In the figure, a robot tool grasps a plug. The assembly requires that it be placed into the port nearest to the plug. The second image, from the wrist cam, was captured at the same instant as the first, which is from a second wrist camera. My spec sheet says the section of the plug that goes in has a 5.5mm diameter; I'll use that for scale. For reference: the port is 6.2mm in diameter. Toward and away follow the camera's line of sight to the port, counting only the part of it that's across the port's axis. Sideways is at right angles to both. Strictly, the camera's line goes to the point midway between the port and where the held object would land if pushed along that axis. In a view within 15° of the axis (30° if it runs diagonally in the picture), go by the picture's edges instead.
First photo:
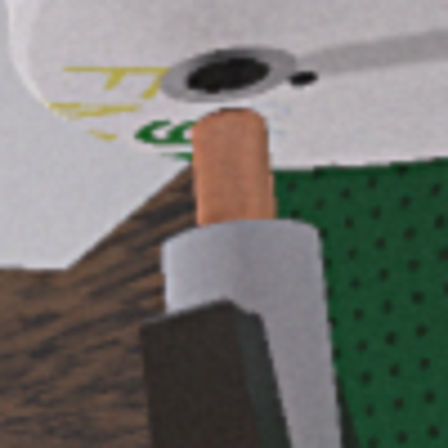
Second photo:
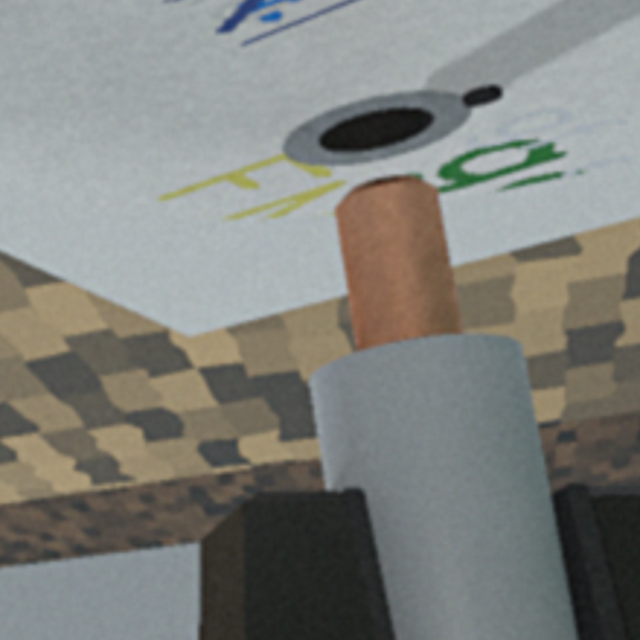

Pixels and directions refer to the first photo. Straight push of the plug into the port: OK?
Yes. It's lined up and straight, so guide it straight in.
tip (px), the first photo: (227, 116)
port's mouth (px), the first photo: (226, 75)
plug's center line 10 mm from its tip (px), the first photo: (237, 231)
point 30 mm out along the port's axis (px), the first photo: (257, 432)
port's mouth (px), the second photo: (375, 129)
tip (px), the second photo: (383, 188)
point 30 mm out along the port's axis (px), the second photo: (459, 628)
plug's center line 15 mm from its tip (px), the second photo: (425, 431)
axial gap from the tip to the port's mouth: 4 mm
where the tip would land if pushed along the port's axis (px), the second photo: (373, 131)
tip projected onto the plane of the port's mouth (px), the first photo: (224, 76)
